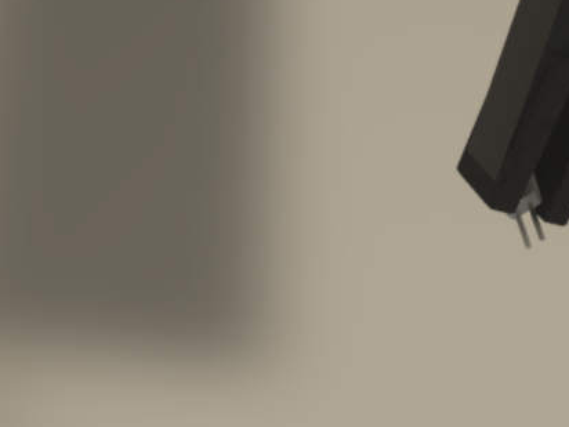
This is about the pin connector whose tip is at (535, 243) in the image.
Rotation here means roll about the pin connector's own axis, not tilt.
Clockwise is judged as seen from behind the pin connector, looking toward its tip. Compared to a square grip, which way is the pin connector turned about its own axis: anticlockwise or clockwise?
Anticlockwise
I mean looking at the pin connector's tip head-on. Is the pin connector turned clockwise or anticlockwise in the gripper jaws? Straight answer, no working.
Clockwise
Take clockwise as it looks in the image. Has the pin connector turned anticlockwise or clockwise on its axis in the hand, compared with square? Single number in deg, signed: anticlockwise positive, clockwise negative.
-26
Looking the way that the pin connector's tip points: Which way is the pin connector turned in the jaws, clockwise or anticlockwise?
Anticlockwise
